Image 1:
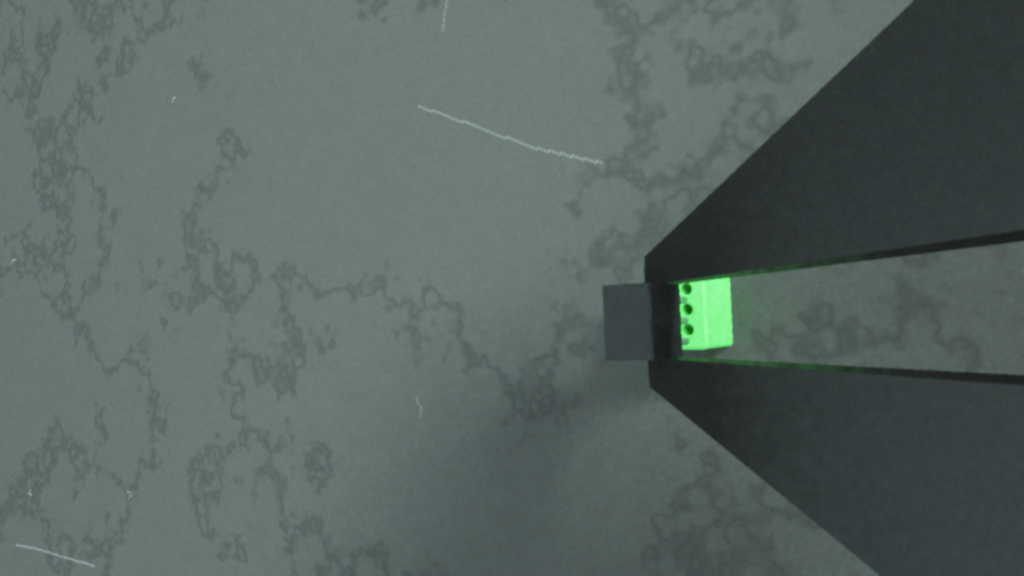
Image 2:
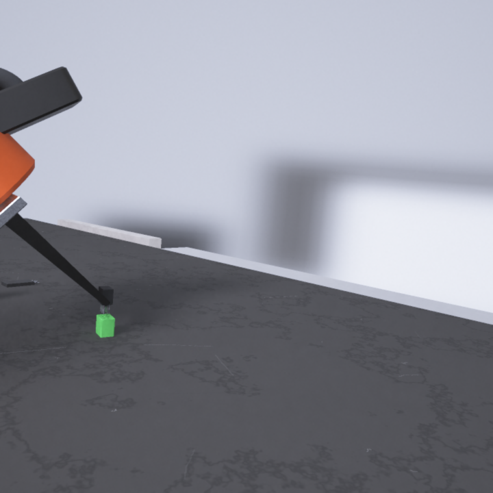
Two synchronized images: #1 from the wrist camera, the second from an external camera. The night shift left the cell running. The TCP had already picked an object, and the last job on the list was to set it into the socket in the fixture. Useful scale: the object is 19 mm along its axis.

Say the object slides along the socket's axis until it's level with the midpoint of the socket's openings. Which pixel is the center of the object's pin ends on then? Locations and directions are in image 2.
(104, 315)
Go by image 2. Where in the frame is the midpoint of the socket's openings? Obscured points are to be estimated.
(105, 316)
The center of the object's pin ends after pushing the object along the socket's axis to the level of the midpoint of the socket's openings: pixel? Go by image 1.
(681, 320)
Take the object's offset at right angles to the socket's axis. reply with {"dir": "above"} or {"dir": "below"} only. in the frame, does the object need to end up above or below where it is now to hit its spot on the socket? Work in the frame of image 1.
{"dir": "above"}
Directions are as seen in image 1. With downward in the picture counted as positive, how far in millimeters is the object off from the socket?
+2 mm
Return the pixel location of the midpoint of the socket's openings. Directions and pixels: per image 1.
(677, 310)
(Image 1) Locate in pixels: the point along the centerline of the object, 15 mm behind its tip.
(638, 321)
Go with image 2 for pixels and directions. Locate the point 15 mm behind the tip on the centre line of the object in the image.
(105, 293)
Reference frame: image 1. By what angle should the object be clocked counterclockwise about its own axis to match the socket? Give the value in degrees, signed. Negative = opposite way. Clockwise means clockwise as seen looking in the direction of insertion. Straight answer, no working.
0
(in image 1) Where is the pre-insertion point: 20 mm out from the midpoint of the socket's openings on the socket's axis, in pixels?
(629, 310)
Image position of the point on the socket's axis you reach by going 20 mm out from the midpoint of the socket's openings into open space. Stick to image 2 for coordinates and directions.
(107, 290)
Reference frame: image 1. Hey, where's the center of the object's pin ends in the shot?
(675, 320)
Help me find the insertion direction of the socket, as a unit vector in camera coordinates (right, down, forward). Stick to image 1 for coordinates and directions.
[0.54, 0.03, 0.84]
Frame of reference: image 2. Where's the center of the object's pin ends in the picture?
(104, 312)
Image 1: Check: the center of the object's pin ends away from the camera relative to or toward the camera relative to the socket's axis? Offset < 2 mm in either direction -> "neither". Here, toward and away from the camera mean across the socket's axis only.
neither
